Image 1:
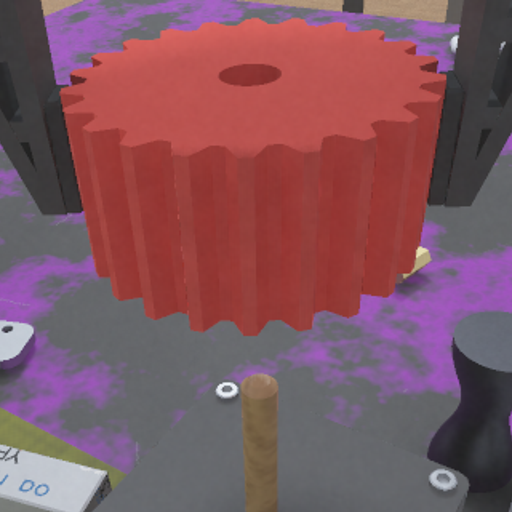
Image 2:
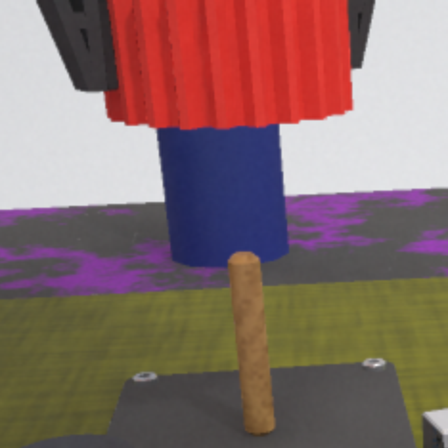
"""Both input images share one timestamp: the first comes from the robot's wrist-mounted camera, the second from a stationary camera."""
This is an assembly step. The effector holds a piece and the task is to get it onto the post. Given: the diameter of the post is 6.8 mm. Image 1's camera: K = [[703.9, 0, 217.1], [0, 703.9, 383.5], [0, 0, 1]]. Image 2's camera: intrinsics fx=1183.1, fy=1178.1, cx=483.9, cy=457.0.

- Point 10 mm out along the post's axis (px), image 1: (258, 337)
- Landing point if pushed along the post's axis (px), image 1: (256, 378)
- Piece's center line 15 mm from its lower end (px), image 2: (225, 33)
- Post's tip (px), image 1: (259, 380)
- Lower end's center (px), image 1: (253, 234)
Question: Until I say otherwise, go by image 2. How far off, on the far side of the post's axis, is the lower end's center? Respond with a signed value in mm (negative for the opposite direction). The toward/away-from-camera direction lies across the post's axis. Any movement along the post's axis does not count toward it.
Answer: -0.2
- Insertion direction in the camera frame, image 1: [0.05, 0.74, 0.67]
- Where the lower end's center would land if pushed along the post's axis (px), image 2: (246, 253)
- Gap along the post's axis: 29.6 mm
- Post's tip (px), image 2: (243, 253)
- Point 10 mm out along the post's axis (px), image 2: (238, 207)
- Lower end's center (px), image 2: (232, 111)
